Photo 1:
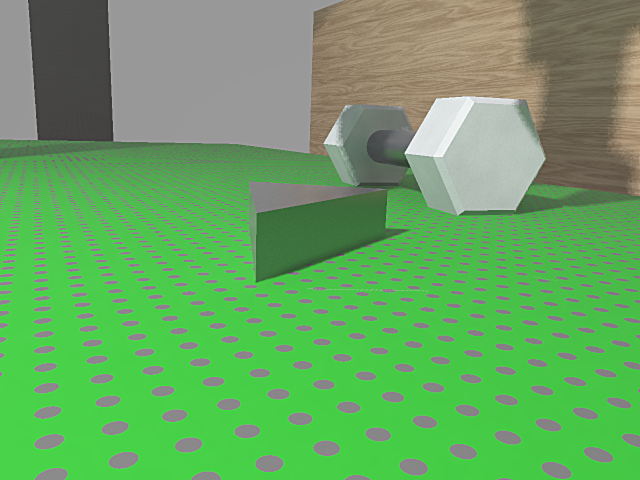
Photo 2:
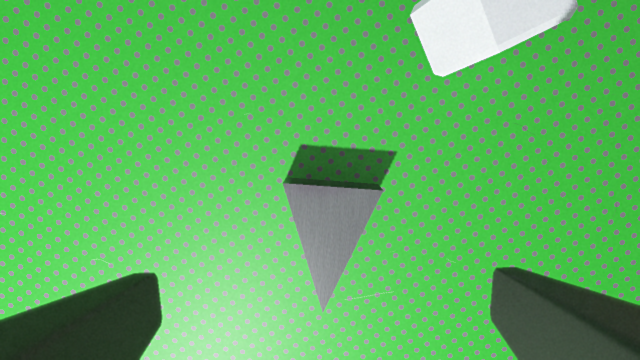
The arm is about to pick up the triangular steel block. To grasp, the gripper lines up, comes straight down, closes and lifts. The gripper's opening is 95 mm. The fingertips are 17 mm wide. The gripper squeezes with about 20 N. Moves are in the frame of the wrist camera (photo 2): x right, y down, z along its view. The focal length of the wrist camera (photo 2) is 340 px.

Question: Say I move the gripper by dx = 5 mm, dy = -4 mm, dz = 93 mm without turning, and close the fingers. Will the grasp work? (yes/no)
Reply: no

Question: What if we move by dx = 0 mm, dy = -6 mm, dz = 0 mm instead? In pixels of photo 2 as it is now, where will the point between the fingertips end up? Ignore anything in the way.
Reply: (325, 273)

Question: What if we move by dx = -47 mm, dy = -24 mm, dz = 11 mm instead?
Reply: (177, 208)

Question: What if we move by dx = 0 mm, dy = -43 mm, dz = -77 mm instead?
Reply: (343, 13)

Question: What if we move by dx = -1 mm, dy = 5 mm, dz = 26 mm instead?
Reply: (320, 284)
